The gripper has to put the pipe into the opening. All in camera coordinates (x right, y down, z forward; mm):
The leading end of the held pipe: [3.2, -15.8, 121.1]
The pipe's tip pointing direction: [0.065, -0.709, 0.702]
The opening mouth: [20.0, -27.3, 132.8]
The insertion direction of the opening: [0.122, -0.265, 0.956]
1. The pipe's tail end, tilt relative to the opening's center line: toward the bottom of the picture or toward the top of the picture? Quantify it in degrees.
down, 29.8°
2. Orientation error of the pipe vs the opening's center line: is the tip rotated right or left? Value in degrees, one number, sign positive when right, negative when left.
-2.4
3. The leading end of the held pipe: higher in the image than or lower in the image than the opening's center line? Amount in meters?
lower, 0.0079 m
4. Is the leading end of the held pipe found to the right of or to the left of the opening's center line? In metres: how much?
left, 0.0149 m
